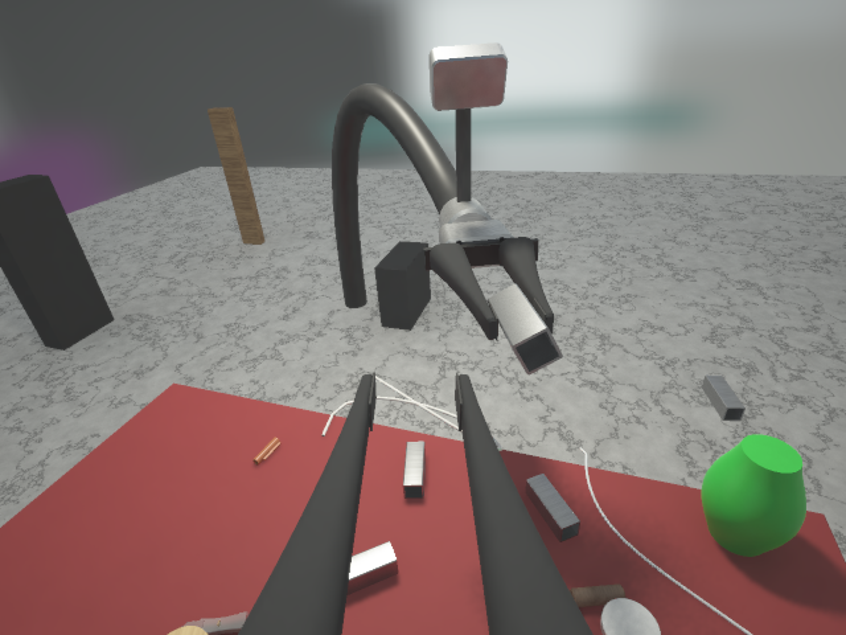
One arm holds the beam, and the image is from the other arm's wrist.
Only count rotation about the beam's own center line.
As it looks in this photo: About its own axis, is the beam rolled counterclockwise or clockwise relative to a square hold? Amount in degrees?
Counterclockwise, 27 degrees

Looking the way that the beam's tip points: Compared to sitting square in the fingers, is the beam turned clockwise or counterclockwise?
Clockwise

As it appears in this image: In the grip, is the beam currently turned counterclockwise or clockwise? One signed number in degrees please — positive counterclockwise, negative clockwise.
27
